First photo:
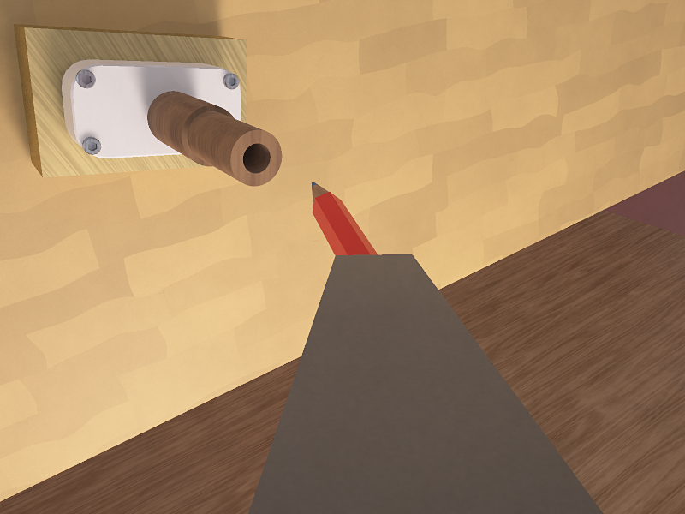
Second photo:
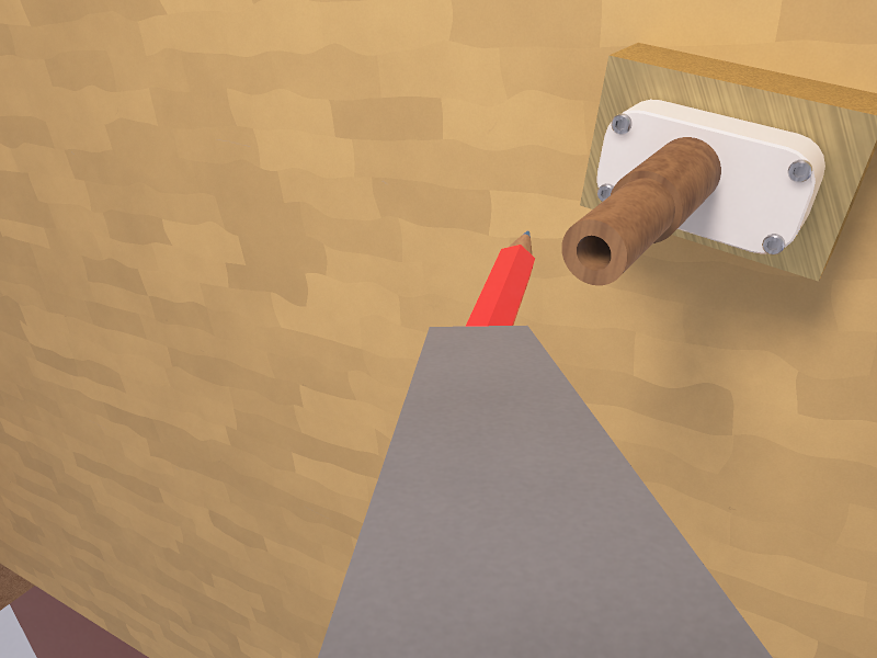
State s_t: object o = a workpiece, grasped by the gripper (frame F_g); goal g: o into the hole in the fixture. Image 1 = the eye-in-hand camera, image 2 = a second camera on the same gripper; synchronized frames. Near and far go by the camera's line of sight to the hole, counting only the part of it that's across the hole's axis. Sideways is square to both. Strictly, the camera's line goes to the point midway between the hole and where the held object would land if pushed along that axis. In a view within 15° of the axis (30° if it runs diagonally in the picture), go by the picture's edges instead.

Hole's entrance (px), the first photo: [256, 158]
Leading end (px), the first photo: [312, 183]
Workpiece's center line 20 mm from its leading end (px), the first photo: [327, 206]
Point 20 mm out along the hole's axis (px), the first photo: [287, 173]
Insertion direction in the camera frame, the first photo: [-0.56, -0.36, 0.75]
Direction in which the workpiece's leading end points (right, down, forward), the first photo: [-0.25, -0.46, 0.85]
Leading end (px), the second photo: [527, 232]
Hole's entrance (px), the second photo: [593, 253]
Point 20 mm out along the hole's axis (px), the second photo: [559, 283]
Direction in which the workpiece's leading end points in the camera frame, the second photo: [0.23, -0.47, 0.85]
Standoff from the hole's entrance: 12.4 mm
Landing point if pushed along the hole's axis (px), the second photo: [550, 216]
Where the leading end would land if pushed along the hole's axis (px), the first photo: [293, 173]
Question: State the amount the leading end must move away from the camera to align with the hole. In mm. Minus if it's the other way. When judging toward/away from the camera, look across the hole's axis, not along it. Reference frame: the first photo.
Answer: -14.8
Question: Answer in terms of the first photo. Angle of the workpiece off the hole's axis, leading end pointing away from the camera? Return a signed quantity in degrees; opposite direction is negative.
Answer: 15
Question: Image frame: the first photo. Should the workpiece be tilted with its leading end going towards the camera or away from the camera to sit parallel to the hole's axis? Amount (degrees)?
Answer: 15° towards
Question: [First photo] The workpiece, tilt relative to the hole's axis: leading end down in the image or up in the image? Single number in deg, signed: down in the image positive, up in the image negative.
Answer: -13
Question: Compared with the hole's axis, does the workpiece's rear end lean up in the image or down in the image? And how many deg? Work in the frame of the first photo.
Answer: 13° down
